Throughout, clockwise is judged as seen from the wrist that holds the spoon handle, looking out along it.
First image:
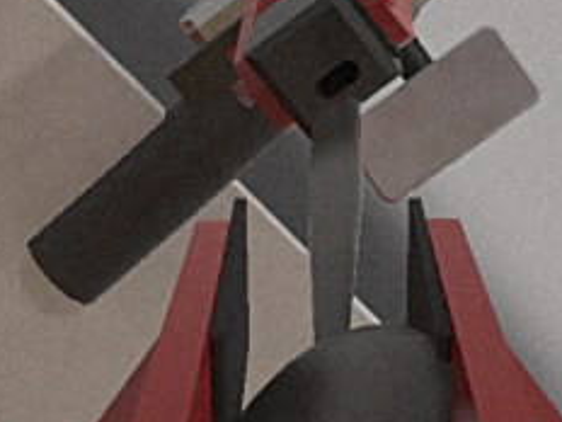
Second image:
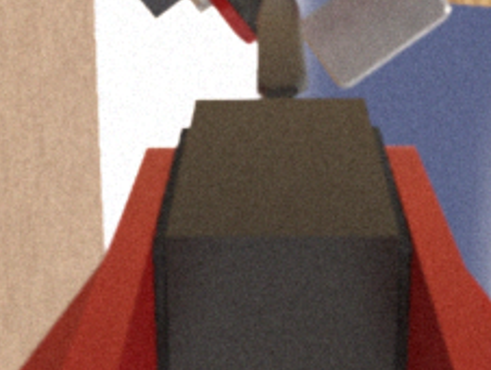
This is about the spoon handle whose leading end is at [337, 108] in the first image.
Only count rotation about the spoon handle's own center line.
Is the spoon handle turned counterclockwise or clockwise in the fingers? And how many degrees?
28° counterclockwise
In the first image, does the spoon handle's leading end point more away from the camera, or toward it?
away
